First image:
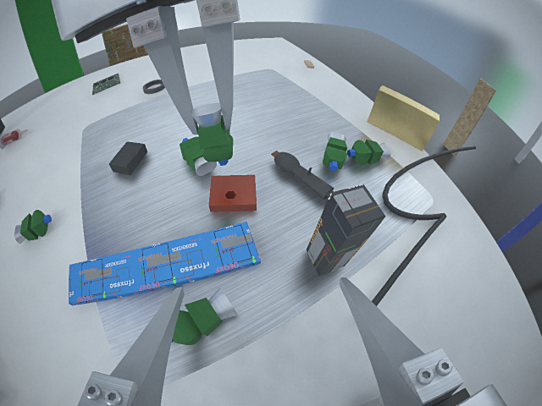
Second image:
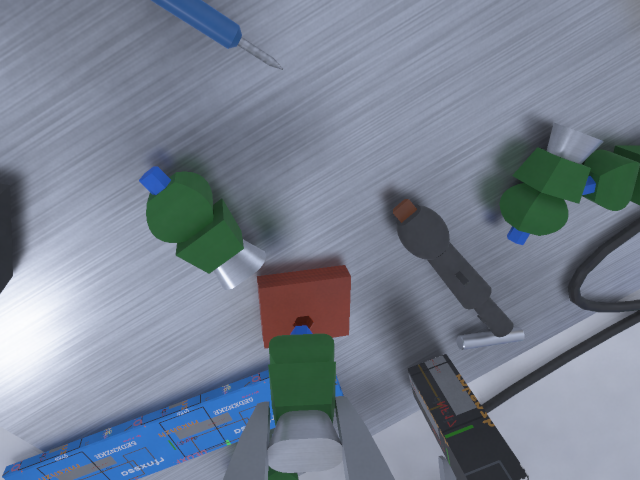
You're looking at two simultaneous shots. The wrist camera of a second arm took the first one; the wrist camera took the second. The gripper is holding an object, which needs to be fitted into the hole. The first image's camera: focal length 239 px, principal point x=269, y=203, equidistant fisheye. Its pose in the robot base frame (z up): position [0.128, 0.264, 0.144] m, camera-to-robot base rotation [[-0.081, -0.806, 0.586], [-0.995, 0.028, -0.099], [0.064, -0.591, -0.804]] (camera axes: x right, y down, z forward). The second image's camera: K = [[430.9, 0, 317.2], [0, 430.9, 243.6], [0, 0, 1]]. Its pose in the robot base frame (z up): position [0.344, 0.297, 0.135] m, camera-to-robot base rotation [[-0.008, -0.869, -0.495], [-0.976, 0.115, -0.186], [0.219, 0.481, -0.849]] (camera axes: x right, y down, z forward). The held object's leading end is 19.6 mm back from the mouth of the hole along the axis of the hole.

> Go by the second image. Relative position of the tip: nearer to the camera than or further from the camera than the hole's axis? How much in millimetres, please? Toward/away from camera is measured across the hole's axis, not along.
14 mm nearer
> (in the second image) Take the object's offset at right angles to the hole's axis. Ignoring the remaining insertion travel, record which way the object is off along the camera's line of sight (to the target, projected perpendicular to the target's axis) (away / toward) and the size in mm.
Toward, 14 mm
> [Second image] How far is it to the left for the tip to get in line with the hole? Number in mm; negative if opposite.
-2
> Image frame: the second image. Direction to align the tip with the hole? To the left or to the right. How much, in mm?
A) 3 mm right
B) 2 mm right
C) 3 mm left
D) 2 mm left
B
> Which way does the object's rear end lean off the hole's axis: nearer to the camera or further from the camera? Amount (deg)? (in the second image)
3° nearer
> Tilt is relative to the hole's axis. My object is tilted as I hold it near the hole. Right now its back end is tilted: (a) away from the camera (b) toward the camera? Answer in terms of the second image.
b
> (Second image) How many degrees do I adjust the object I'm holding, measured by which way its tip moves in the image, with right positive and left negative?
-9°
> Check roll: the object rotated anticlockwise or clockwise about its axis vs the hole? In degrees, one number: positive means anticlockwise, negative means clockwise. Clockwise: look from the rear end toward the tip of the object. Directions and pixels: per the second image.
0
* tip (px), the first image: x=223, y=162
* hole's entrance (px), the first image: x=230, y=194
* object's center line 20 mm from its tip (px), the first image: x=216, y=140
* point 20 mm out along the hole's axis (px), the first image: x=228, y=175
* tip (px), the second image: x=301, y=332
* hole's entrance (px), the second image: x=303, y=324
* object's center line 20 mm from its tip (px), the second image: x=302, y=379
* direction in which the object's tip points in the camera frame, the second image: [-0.05, -0.48, 0.87]
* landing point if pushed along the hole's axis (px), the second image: x=291, y=297
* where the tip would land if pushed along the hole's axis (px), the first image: x=225, y=181
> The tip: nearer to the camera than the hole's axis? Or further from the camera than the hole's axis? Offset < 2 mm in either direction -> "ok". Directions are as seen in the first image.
further
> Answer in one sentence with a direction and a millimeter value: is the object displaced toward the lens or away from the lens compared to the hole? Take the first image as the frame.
It is displaced 14 mm away from the lens.
